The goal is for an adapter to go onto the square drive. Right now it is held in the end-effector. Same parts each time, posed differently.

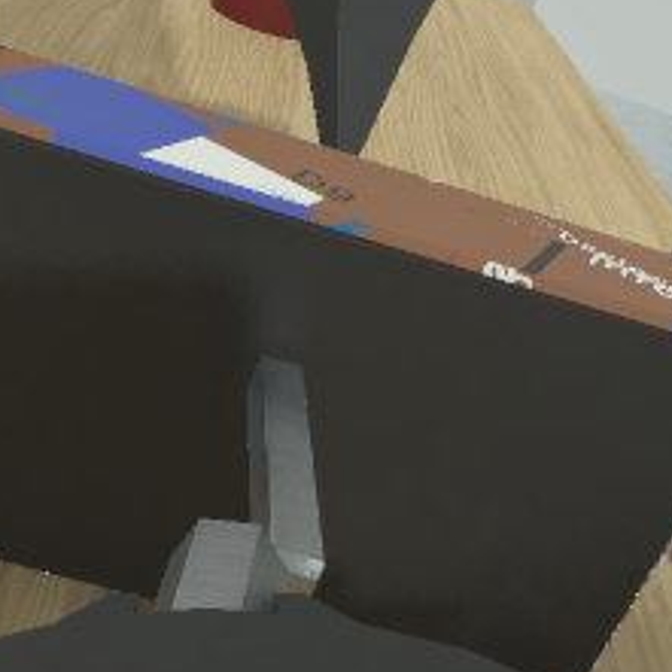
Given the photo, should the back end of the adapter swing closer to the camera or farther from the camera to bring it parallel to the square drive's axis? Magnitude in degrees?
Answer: Farther, 2°

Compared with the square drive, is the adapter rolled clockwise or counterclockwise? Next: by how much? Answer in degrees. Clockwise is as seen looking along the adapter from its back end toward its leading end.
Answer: Counterclockwise, 18°

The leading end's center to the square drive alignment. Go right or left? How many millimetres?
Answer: Right, 6.2 mm

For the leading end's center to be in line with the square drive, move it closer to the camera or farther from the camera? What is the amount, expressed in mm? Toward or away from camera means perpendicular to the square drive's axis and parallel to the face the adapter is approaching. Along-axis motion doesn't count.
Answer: Farther, 4.2 mm
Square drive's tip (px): (289, 586)
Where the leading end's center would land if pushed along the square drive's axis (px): (229, 557)

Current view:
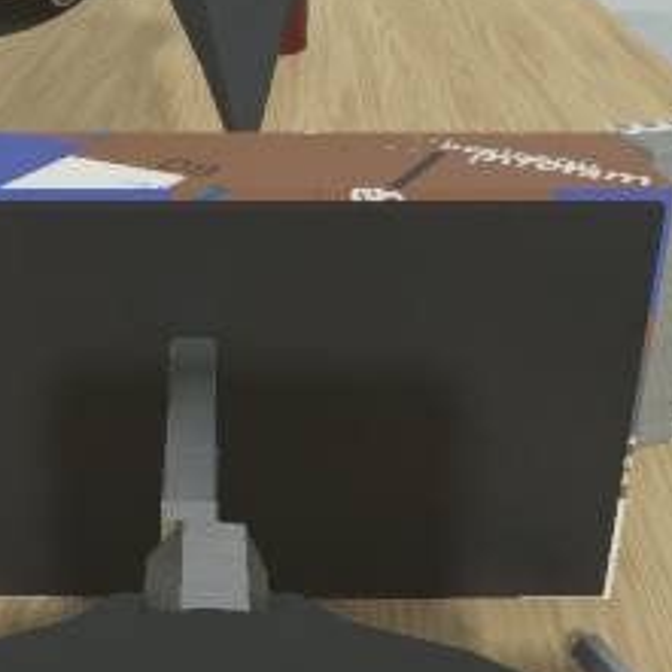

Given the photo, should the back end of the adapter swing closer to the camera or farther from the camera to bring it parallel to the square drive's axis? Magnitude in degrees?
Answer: 0°

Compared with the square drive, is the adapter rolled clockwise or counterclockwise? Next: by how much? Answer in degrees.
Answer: Clockwise, 8°

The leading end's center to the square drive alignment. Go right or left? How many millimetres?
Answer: Left, 2.0 mm

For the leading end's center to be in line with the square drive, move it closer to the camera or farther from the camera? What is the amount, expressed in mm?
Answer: Farther, 2.1 mm
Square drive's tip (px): (189, 532)
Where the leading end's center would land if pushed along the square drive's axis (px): (207, 517)
